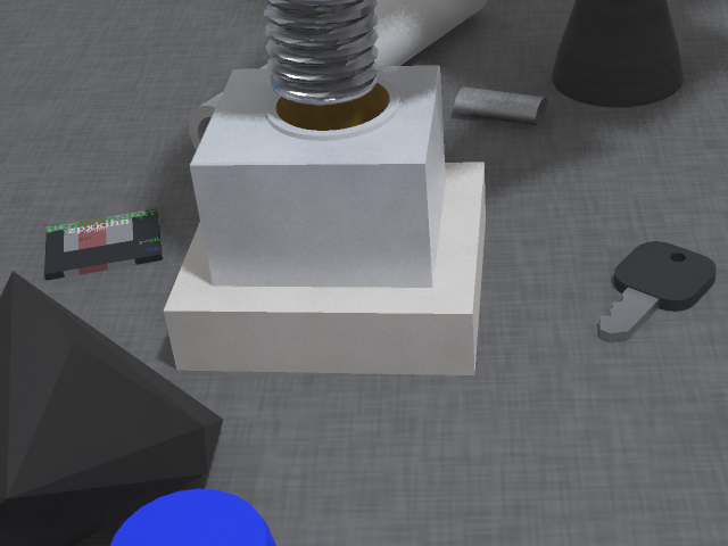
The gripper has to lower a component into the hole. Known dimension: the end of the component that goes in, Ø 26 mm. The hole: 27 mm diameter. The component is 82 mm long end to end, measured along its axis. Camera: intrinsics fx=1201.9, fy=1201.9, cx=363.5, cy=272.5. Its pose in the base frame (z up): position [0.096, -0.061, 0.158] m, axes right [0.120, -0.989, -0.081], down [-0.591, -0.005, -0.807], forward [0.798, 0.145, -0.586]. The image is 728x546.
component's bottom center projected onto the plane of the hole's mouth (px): [325, 102]

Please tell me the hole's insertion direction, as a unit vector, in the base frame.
[0.00, 0.00, -1.00]
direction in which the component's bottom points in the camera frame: [0.02, 0.84, 0.55]

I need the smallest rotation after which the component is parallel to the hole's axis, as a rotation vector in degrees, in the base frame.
[-3, -3, 0]
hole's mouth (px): [332, 102]
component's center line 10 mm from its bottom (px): [322, 43]

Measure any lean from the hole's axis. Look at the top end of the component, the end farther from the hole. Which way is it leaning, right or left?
Right

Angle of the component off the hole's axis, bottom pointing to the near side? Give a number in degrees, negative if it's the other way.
3

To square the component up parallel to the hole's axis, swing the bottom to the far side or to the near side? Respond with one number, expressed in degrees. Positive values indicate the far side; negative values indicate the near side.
3
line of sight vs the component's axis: 66 degrees

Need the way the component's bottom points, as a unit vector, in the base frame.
[-0.06, 0.06, -1.00]
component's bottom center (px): [323, 83]
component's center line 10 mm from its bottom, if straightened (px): [319, 44]
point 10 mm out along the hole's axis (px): [328, 63]

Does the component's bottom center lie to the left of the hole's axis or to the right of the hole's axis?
left
